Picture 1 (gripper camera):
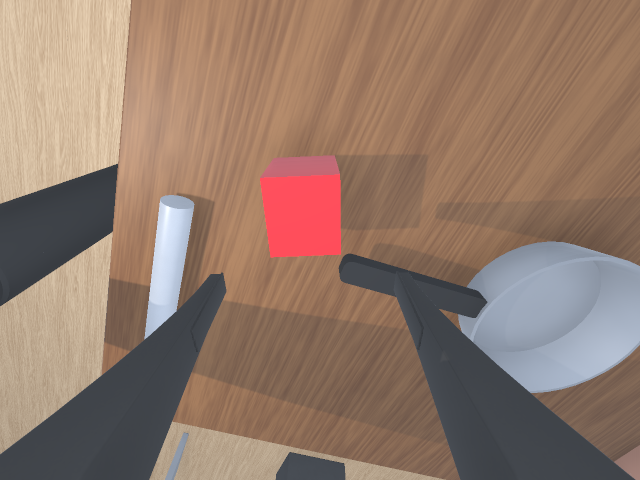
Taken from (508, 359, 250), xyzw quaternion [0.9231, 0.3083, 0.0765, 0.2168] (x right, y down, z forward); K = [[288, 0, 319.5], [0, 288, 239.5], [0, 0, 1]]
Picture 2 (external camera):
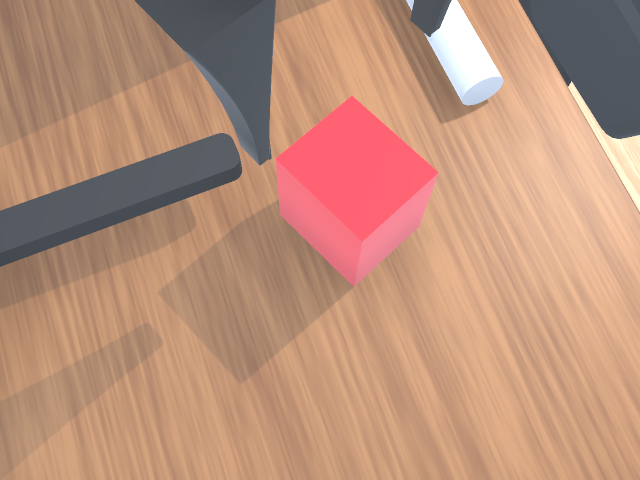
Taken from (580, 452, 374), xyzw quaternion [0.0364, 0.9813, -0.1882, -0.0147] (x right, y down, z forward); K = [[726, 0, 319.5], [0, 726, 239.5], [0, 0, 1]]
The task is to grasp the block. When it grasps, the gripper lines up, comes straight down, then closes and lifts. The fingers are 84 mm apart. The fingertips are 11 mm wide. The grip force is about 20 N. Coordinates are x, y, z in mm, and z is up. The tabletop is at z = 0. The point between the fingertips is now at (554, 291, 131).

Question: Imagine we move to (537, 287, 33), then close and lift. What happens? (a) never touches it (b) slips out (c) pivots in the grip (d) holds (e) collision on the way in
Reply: d

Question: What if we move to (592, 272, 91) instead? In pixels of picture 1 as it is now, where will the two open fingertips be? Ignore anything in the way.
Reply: (277, 294) and (400, 293)

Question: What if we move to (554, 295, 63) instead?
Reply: (255, 222) and (375, 221)

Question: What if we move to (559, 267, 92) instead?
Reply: (231, 275) and (360, 274)

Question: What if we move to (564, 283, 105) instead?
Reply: (246, 272) and (387, 271)

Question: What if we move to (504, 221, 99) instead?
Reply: (115, 286) and (248, 284)

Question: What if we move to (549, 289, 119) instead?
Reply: (220, 265) and (378, 264)

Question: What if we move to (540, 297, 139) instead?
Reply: (197, 266) and (383, 265)

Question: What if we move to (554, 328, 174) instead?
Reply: (242, 283) and (507, 280)
